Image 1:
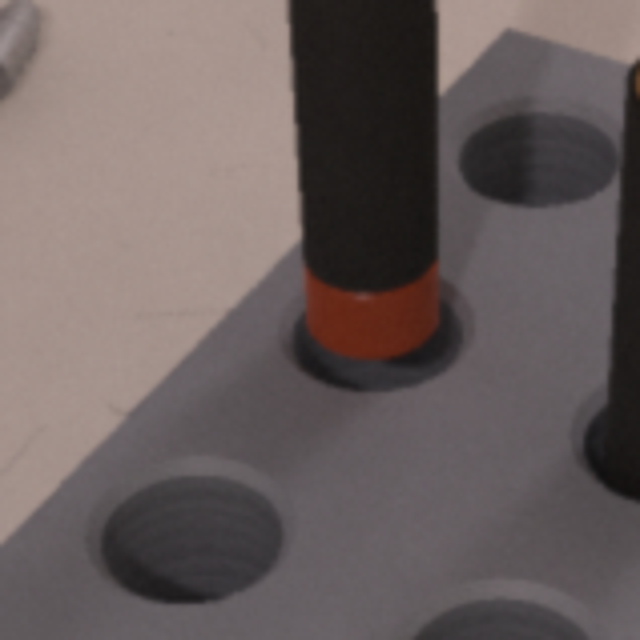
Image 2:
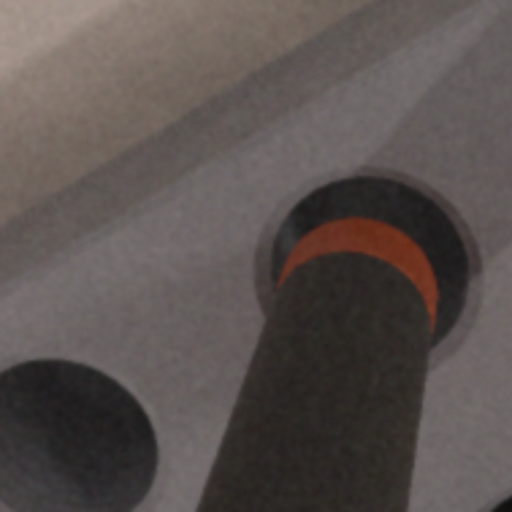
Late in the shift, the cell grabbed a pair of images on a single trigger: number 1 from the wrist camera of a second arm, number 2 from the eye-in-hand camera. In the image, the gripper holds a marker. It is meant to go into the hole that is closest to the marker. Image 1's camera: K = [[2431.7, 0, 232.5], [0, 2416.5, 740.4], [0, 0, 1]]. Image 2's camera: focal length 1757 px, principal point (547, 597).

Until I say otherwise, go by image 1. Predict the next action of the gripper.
It's lined up and straight, so push it straight in.
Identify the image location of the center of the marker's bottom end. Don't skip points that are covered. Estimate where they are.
(372, 321)
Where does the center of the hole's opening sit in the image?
(376, 326)
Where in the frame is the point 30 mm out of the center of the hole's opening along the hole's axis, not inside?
(369, 133)
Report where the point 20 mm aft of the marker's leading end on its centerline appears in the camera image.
(368, 194)
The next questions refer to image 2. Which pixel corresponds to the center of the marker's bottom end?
(360, 290)
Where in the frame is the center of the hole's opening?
(368, 279)
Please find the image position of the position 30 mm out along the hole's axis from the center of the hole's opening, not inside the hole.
(341, 387)
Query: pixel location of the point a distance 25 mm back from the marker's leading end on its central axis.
(337, 380)
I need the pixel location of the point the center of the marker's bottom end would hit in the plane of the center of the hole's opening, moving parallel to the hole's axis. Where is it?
(361, 285)
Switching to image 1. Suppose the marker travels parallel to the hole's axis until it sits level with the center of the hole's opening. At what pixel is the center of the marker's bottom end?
(373, 331)
